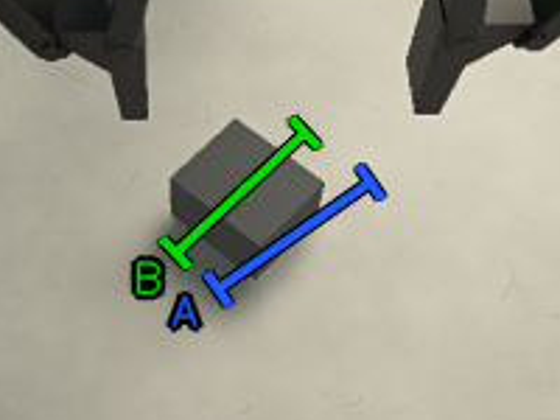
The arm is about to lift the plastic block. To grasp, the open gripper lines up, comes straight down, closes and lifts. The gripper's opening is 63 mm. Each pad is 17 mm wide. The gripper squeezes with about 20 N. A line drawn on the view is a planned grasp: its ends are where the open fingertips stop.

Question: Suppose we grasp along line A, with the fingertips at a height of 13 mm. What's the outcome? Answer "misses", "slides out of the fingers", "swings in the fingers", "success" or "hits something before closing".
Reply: success
